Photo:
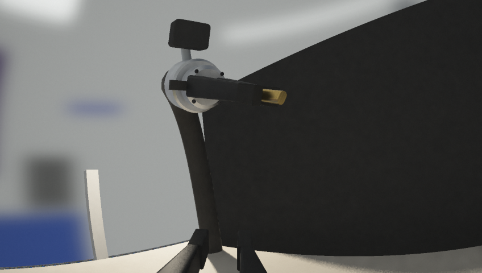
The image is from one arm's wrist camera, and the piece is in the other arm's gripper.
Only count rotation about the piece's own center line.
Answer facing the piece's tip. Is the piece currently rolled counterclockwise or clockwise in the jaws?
Clockwise
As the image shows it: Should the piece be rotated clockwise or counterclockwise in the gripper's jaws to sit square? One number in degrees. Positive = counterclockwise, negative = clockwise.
23
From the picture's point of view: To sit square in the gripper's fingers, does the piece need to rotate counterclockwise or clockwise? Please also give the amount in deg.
23° counterclockwise
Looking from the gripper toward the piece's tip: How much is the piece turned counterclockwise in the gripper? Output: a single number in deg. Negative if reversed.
23
